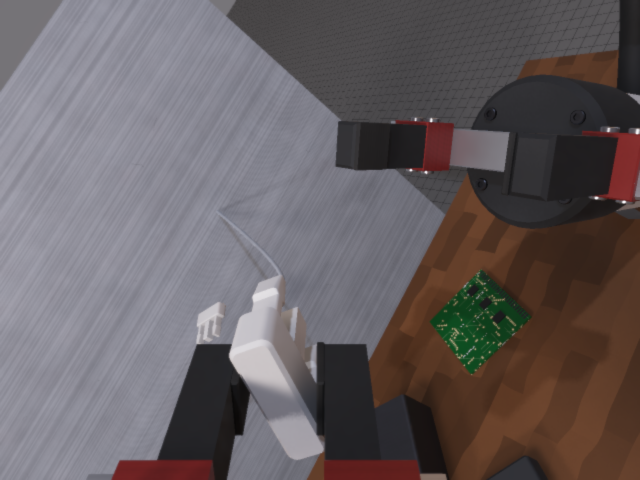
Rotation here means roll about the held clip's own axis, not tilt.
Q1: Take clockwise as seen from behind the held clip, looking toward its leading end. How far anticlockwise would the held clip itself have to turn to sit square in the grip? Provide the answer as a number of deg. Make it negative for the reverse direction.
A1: -23

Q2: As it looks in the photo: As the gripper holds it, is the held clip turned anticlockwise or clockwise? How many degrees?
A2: 23° anticlockwise

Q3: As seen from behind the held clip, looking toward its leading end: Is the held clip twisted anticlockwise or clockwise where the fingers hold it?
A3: Anticlockwise
